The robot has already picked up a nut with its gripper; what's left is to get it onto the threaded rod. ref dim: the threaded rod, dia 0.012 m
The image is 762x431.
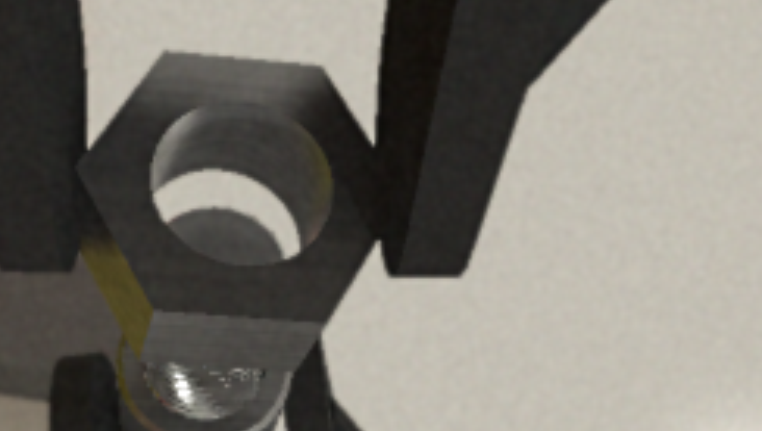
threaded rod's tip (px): (215, 271)
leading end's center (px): (218, 244)
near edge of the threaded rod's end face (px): (206, 341)
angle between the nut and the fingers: 16°
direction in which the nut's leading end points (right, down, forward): [-0.13, 0.40, 0.91]
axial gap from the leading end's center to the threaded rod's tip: 5.0 mm
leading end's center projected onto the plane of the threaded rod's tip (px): (215, 270)
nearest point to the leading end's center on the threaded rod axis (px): (218, 245)

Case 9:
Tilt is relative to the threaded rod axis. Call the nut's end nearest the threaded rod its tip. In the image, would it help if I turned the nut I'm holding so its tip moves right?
Yes

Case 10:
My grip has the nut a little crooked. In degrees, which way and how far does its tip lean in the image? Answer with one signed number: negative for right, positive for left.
6°

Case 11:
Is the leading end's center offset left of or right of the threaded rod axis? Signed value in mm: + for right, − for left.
0.0
